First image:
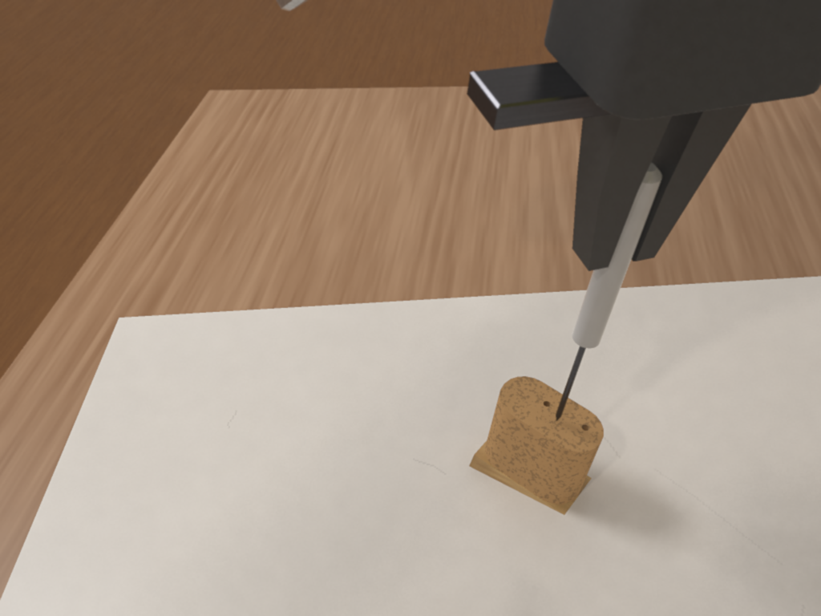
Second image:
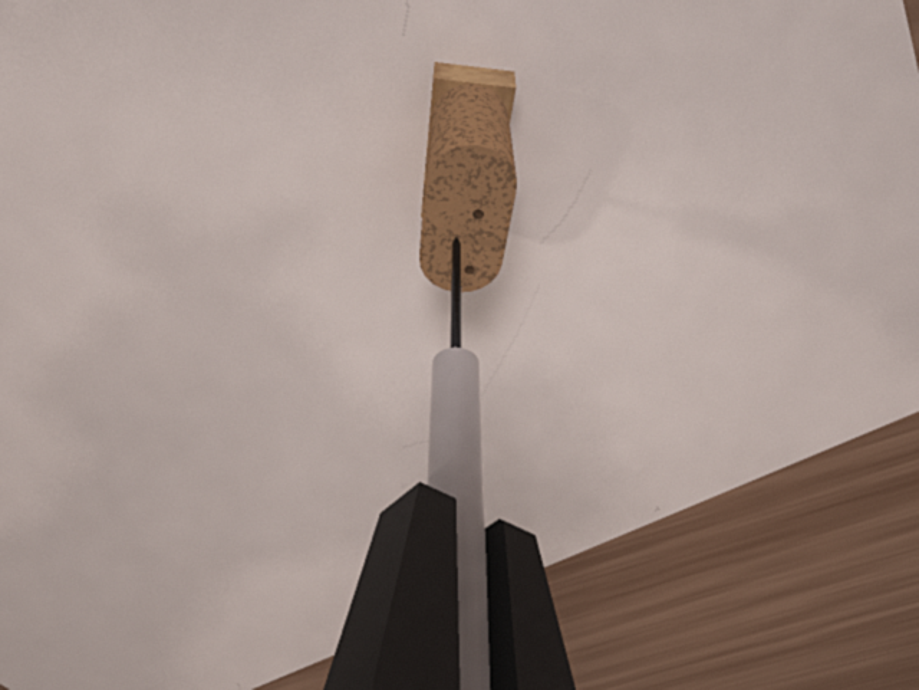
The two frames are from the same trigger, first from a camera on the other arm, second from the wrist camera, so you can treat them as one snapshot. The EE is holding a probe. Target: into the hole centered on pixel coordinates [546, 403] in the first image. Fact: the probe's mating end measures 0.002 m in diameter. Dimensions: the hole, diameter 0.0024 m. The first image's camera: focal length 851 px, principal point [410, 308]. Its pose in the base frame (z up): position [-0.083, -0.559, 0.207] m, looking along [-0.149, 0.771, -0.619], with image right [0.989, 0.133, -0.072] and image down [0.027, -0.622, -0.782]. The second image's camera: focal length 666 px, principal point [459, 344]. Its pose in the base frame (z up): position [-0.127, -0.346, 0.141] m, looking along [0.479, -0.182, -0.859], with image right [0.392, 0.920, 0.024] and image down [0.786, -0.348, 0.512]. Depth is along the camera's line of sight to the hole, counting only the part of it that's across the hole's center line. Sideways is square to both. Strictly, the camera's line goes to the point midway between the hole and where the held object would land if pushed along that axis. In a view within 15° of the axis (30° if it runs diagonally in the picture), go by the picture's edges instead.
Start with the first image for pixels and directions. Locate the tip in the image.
[556, 420]

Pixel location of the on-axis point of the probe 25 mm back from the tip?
[574, 370]

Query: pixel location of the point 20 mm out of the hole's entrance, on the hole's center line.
[560, 364]

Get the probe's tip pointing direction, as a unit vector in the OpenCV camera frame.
[-0.09, 0.70, 0.71]

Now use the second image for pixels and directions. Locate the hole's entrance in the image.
[478, 214]

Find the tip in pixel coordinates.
[456, 236]

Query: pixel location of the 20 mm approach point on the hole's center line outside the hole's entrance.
[480, 270]

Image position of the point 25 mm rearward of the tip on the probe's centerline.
[456, 310]

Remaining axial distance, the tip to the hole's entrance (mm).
0.2 mm

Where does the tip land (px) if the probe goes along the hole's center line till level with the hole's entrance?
[456, 236]

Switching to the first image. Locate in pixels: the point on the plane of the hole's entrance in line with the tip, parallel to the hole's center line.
[556, 420]

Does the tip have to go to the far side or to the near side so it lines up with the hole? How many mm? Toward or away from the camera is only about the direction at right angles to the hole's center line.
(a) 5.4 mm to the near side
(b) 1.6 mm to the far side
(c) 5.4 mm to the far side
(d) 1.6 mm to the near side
c

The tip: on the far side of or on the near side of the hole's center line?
near side

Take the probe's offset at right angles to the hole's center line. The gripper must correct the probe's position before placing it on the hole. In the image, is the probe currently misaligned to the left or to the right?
To the right

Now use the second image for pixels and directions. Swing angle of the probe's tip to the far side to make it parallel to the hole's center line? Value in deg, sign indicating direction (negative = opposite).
0.0

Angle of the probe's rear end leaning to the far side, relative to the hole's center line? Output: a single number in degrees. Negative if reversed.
0.0
